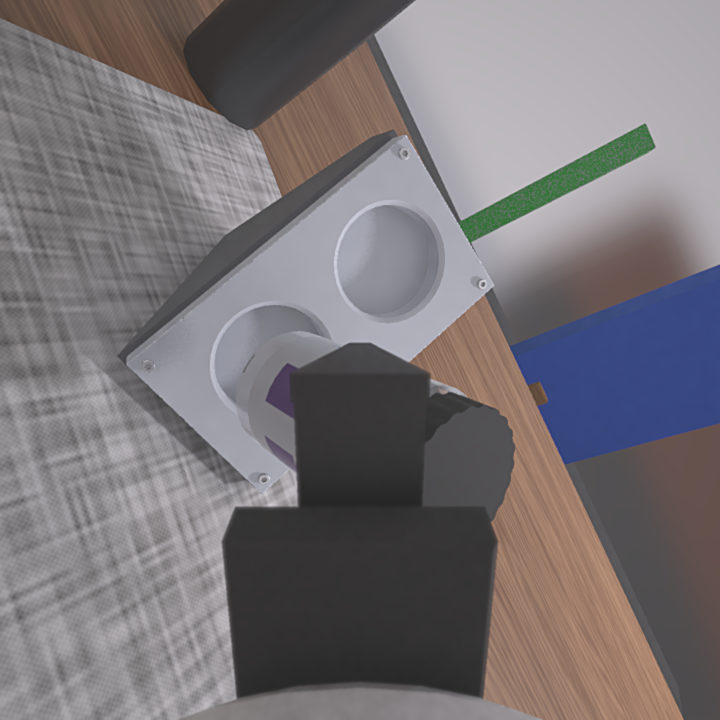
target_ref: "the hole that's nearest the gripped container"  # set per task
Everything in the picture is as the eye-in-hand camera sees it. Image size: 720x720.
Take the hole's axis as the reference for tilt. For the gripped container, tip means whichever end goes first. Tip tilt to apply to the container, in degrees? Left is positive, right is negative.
-16°
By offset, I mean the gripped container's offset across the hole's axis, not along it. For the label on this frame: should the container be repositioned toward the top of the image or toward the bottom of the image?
Top
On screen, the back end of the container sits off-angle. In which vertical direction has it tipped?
Down
